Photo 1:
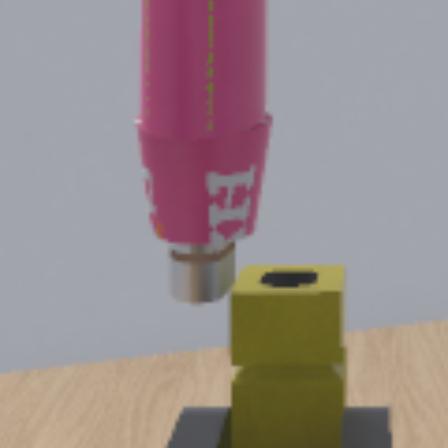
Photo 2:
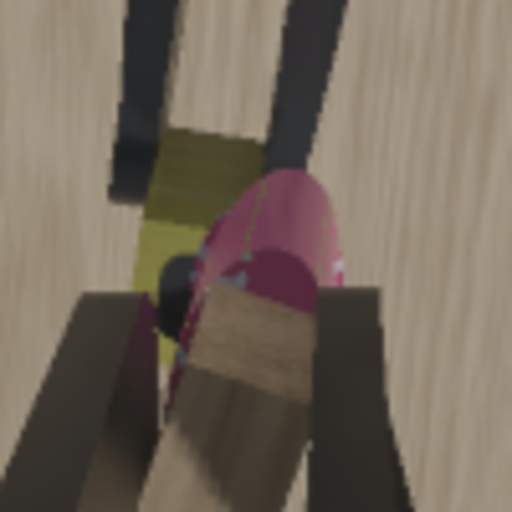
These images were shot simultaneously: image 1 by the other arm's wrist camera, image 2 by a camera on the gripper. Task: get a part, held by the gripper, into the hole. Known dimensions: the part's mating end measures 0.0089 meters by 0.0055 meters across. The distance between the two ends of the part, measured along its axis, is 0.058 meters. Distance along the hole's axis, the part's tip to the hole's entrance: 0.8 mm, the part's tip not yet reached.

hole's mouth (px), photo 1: (289,278)
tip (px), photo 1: (202,289)
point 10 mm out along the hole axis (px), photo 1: (287,181)
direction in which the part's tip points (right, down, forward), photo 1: [-0.01, 1.00, 0.06]
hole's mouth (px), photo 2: (186,298)
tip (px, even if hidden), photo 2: (280,222)
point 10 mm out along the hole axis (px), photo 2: (176,345)
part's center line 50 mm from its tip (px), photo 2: (234,423)
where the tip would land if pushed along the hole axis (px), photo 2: (280,219)
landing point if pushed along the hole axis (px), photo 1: (202,298)

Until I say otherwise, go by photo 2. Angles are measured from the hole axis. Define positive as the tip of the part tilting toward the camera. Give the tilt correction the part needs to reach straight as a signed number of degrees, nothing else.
7

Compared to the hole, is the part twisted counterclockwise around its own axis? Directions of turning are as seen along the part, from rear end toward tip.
no

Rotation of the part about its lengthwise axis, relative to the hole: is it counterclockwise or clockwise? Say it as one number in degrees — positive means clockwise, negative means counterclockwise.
10

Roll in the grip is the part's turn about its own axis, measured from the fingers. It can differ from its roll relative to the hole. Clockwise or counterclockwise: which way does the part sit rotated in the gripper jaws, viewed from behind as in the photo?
Clockwise

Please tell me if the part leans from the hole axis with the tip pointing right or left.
right

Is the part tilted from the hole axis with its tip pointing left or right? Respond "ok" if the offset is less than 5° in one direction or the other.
ok

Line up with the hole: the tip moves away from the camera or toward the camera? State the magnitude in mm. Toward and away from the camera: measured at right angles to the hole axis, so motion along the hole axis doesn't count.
away, 9 mm
